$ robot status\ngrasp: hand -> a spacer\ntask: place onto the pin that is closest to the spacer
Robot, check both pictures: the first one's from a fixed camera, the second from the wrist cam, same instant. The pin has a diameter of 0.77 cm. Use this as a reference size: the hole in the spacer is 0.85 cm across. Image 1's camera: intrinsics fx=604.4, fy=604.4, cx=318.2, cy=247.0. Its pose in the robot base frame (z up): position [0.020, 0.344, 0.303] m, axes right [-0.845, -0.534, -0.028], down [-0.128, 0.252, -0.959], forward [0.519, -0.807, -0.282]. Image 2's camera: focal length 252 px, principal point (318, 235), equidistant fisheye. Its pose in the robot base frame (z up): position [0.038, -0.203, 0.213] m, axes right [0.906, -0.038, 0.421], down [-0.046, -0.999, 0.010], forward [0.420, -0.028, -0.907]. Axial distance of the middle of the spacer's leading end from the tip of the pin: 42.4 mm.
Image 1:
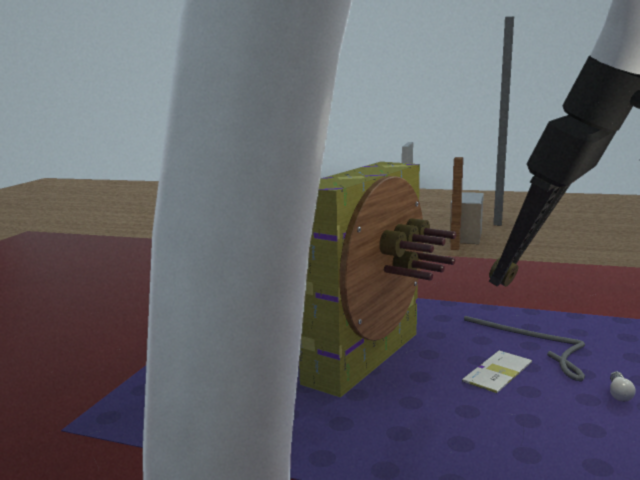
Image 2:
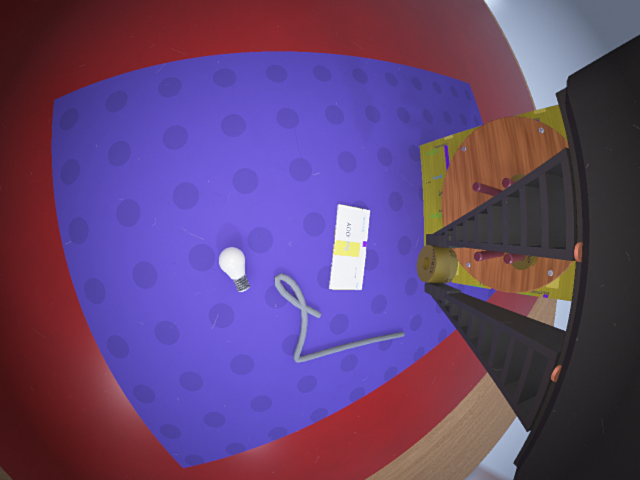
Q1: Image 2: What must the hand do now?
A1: Swing the spacer's rear end 12 deg toward the bottom of the picture and 16 deg toward the viewer, pivoting on its leading end. Shift the spacer 2.9 mm toward the top of the picture and 1.2 mm toward the viewer. Then slide it straight on.
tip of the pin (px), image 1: (454, 261)
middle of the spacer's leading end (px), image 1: (495, 267)
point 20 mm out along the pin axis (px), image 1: (472, 264)
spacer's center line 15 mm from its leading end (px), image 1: (508, 274)
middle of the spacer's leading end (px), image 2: (447, 265)
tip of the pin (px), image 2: (477, 256)
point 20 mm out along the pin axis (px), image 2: (464, 258)
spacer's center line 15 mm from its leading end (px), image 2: (429, 263)
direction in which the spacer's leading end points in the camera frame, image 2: [0.98, 0.14, 0.12]
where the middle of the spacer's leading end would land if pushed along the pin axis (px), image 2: (476, 260)
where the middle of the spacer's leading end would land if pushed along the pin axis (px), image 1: (455, 261)
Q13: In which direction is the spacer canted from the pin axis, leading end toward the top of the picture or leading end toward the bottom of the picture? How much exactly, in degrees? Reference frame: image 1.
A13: up, 20 deg
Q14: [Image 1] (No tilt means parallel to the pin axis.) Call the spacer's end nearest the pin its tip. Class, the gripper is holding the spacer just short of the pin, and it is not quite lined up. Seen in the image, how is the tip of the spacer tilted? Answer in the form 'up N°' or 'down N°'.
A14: up 20°
